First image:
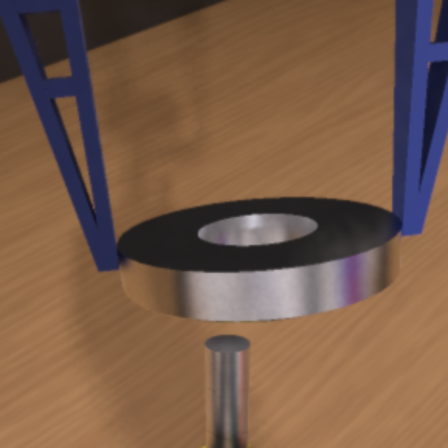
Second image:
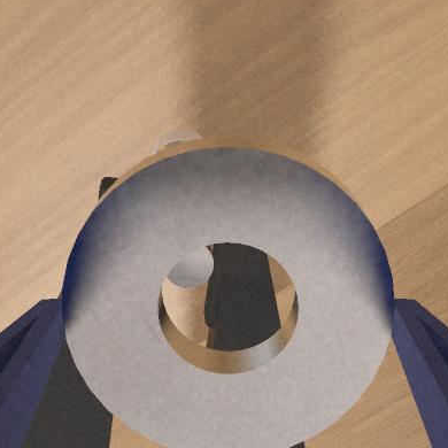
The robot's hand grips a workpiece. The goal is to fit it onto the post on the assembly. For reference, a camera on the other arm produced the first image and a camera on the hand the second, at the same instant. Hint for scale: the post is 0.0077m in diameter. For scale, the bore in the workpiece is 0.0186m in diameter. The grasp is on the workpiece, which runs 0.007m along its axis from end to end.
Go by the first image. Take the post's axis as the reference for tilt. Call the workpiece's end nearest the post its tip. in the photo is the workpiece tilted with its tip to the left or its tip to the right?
right

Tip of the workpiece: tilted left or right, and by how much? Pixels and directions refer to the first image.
Right by 4°

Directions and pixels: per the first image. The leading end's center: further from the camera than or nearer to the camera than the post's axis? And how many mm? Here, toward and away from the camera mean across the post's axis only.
Further, 1.5 mm

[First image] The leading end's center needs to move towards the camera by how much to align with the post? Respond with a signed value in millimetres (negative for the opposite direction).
1.5

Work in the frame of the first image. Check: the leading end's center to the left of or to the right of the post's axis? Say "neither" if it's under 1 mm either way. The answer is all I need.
Right

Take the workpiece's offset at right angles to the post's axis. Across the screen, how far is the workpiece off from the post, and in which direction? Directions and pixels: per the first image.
5.1 mm to the right
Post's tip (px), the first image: (227, 343)
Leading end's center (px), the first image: (259, 272)
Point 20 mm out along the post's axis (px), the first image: (227, 222)
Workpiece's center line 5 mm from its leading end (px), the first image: (258, 241)
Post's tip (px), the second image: (188, 264)
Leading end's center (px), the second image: (228, 289)
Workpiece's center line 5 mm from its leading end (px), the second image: (228, 303)
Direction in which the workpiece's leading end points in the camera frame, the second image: [0.00, -0.24, 0.97]
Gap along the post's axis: 11.8 mm
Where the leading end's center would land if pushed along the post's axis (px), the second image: (223, 260)
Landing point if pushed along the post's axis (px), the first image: (258, 340)

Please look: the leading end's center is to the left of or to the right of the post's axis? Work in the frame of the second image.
Right
